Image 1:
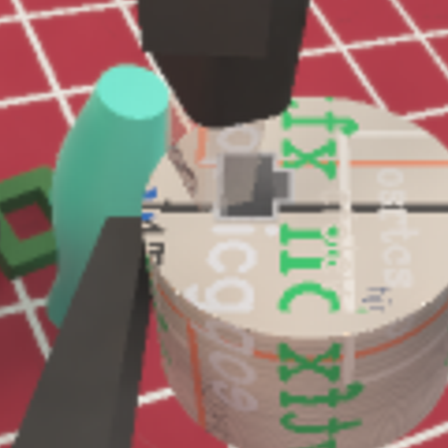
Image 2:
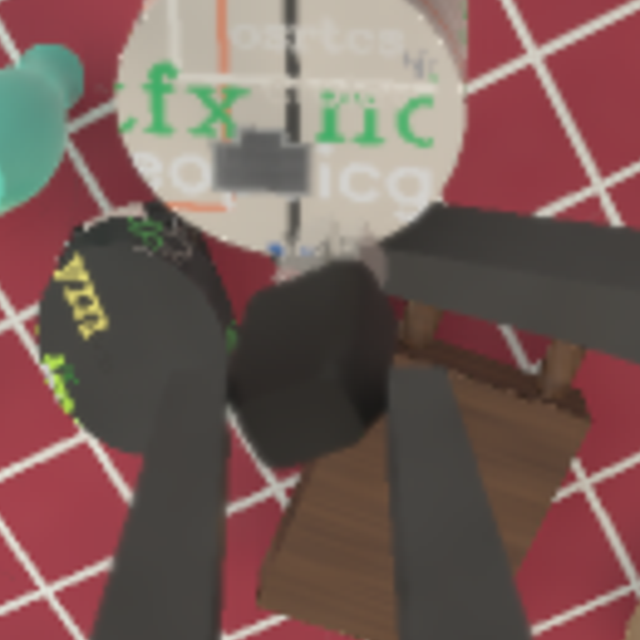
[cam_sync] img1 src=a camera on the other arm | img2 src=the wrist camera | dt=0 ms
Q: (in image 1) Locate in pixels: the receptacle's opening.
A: (247, 185)
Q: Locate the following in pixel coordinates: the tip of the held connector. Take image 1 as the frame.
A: (206, 175)
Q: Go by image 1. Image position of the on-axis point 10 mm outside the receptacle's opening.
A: (244, 130)
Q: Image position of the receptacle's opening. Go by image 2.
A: (261, 168)
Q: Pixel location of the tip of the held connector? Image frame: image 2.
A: (334, 254)
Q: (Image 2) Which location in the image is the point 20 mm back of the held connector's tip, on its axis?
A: (317, 337)
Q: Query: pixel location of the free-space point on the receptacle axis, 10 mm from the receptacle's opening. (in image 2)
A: (251, 212)
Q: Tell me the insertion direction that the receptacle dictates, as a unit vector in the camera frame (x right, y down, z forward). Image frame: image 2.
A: [0.13, -0.60, 0.79]
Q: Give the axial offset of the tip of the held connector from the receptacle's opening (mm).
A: 12.2 mm
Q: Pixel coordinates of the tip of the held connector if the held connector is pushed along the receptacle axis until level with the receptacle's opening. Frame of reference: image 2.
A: (342, 199)
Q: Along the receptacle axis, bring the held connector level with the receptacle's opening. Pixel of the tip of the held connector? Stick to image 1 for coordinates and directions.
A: (211, 243)
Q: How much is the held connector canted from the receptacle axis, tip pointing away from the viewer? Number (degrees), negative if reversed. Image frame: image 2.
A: 9
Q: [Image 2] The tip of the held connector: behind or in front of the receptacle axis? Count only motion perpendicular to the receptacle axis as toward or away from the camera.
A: Behind
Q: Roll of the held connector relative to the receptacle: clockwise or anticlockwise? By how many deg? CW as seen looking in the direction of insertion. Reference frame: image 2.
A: Anticlockwise, 27°
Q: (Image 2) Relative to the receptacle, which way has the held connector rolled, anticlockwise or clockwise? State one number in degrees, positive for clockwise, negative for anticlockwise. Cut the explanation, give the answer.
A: -27
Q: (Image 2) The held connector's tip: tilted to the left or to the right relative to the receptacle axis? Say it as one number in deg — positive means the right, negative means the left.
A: 2
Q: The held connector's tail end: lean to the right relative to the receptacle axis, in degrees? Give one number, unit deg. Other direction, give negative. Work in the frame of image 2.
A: -2
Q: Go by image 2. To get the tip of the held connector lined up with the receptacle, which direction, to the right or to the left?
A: Left
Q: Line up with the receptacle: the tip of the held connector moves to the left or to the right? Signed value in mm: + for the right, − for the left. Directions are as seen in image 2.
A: -11.2
